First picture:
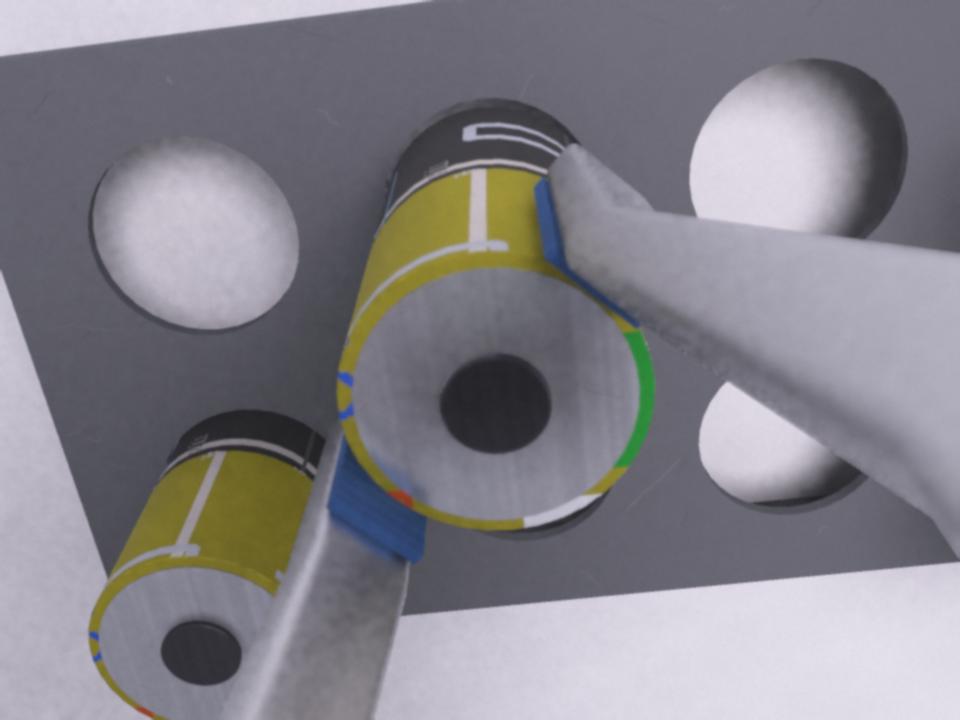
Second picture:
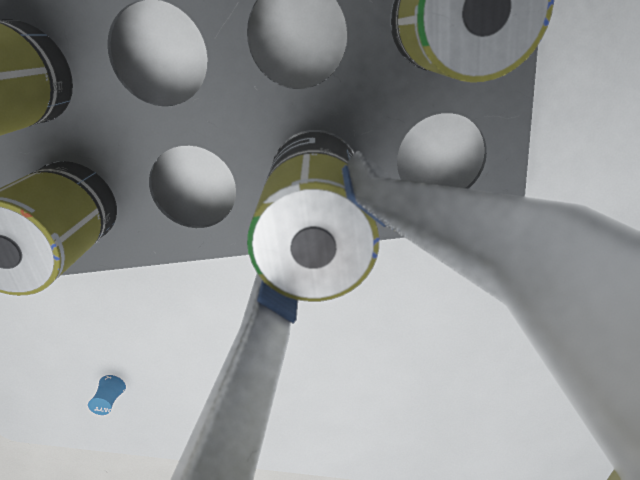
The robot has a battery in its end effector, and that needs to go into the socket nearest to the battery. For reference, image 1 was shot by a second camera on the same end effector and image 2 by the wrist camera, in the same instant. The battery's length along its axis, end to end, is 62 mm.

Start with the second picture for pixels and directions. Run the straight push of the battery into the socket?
Yes. It's lined up and straight, so slide it straight in.
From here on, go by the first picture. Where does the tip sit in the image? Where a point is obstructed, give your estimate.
(491, 212)
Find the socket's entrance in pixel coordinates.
(491, 205)
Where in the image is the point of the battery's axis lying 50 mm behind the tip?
(494, 354)
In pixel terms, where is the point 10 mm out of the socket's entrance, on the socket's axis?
(491, 225)
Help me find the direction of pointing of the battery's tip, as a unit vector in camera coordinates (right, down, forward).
[0.00, -0.45, 0.89]
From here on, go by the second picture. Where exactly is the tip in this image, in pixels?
(315, 175)
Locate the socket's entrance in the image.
(315, 174)
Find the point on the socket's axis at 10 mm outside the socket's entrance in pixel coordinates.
(315, 182)
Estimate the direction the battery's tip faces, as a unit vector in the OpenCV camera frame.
[0.00, -0.42, 0.91]
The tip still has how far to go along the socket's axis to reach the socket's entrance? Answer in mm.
3.1 mm
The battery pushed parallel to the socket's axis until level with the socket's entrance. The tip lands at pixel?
(315, 173)
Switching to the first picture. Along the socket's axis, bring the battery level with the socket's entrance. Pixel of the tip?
(491, 206)
